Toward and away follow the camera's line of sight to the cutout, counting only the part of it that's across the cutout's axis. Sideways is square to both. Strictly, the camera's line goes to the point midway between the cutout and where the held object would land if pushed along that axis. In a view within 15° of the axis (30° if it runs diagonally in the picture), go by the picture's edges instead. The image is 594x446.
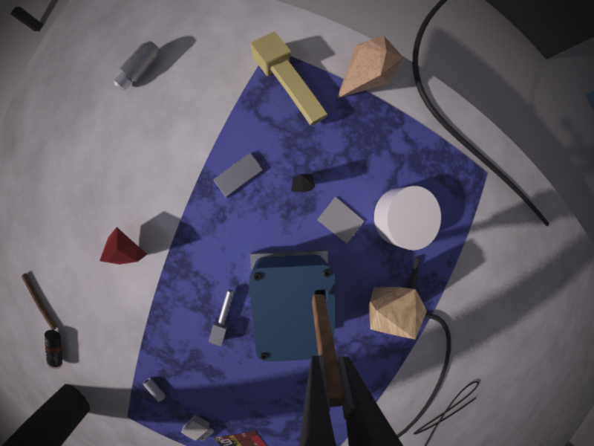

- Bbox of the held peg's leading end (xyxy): [311, 293, 324, 303]

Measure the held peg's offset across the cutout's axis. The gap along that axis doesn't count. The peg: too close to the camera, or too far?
Too close

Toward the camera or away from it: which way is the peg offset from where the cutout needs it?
Toward
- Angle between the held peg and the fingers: 0°
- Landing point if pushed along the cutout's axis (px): (316, 295)

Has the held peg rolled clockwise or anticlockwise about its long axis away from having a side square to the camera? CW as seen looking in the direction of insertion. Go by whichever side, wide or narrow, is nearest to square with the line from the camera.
Clockwise
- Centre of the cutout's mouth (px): (320, 295)
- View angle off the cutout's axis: 22°
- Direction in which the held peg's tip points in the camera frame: [-0.02, -0.31, 0.95]

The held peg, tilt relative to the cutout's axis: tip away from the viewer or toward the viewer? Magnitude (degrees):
Toward, 12°

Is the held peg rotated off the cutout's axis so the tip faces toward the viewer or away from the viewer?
Toward
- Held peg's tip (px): (318, 298)

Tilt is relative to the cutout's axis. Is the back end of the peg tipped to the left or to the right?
left

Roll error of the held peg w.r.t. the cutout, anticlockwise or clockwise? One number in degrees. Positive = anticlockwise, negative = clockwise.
-8
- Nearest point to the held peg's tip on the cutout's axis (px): (322, 299)
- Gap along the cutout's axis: 7 mm
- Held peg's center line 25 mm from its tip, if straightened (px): (324, 314)
